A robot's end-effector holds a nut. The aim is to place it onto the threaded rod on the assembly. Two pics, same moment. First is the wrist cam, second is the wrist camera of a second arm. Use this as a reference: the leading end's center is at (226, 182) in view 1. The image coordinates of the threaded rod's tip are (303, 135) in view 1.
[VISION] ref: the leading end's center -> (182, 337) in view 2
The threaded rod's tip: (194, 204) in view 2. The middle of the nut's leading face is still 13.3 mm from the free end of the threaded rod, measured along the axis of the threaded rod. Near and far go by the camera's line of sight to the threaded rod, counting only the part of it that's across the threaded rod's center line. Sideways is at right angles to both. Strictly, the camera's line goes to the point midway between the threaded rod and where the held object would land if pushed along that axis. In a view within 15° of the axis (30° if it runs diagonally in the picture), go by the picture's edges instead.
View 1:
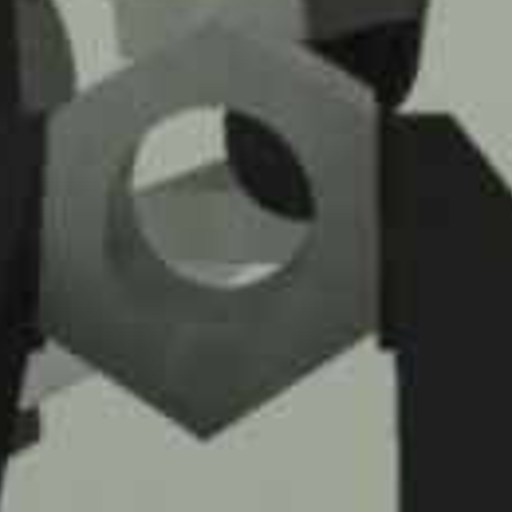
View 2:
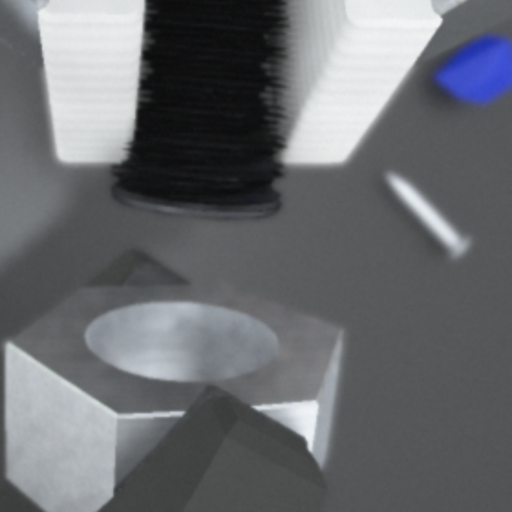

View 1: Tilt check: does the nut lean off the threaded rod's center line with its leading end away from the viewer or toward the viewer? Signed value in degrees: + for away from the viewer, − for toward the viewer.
5

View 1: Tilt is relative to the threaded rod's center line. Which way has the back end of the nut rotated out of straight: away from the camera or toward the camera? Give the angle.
Toward the camera, 5°

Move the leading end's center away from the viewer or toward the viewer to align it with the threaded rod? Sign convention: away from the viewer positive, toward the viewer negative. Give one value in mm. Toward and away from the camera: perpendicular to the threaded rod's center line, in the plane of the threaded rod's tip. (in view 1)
-5
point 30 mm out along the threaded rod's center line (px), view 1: (266, 216)
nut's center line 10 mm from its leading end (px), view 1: (217, 204)
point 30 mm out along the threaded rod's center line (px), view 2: (168, 448)
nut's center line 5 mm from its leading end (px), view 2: (179, 379)
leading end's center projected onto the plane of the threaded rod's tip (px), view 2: (195, 215)
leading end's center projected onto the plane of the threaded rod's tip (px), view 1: (246, 149)
